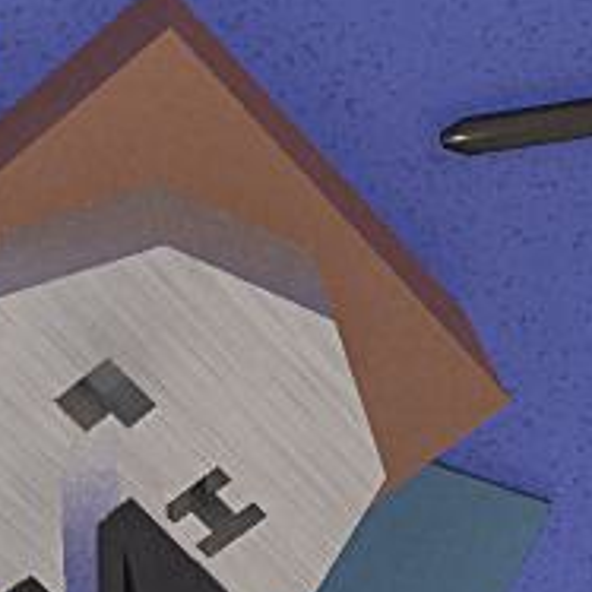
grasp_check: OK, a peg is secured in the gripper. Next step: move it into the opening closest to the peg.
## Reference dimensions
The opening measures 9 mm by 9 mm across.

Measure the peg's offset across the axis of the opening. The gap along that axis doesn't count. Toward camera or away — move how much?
0.7 mm toward the camera.

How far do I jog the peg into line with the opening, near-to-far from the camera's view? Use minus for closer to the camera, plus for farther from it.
-0.7 mm

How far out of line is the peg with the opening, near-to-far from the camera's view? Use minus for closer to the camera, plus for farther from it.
+0.7 mm
